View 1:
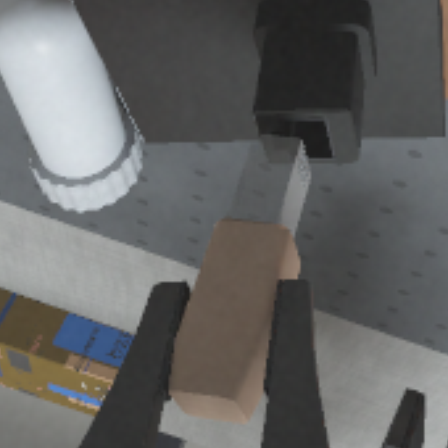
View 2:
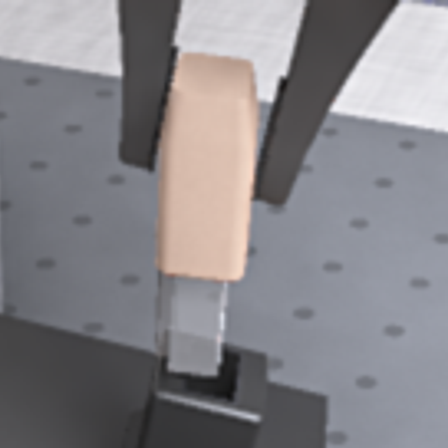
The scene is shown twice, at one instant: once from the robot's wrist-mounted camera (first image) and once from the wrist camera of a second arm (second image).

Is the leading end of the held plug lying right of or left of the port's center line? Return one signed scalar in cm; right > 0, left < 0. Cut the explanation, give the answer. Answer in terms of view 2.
-0.30

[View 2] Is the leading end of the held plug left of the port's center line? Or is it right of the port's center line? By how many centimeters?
Left, 0.30 cm

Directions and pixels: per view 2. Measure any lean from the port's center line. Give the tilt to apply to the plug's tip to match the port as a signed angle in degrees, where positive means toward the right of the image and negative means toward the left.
-8.9°

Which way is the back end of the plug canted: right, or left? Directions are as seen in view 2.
It's canted left.
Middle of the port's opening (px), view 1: (307, 139)
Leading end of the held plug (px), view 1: (287, 154)
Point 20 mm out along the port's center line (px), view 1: (294, 256)
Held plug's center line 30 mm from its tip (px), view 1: (229, 341)
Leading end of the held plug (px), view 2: (196, 351)
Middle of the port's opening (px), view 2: (213, 371)
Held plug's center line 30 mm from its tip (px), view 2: (209, 144)
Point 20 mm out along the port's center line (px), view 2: (246, 246)
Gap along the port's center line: 0.26 cm
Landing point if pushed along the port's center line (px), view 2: (192, 366)
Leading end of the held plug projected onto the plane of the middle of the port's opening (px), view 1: (289, 140)
